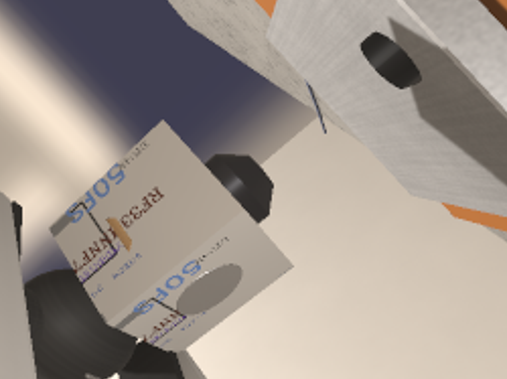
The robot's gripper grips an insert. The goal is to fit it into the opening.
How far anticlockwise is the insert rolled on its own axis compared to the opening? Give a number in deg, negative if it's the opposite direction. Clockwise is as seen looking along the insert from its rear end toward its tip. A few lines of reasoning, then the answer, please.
Across its tip, its midline runs from (253, 162) to (269, 178)
Matched to the opening, that would run from (252, 160) to (270, 179)
So it's rolled about 34° anticlockwise
Answer: 34

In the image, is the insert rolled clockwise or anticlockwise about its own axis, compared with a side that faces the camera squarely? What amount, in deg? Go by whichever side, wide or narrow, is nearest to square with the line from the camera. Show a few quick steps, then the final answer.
Across its tip, its midline runs from (253, 162) to (269, 178)
Square to the camera, that would run from (252, 160) to (270, 179)
So it's rolled about 32° anticlockwise
Answer: 32° anticlockwise

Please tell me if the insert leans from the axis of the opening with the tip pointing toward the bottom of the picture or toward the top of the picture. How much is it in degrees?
0°

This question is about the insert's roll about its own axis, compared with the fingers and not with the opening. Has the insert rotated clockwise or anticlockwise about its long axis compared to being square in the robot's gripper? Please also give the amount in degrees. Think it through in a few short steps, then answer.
Across its tip, its midline runs from (253, 162) to (269, 178)
Square in the fingers, that would run from (256, 165) to (266, 174)
So it's rolled about 29° clockwise
Answer: 29° clockwise

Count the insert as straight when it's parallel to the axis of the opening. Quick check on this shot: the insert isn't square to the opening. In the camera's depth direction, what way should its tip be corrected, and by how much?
Toward the camera, 3°

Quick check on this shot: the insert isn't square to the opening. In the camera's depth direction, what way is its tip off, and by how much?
Away from the camera, 3°
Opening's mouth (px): (388, 61)
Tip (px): (261, 170)
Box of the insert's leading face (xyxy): [248, 155, 273, 184]
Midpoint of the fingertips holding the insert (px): (72, 289)
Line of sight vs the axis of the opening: 77°

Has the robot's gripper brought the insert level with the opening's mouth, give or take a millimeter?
No
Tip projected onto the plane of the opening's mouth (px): (389, 62)
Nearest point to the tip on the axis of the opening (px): (261, 169)
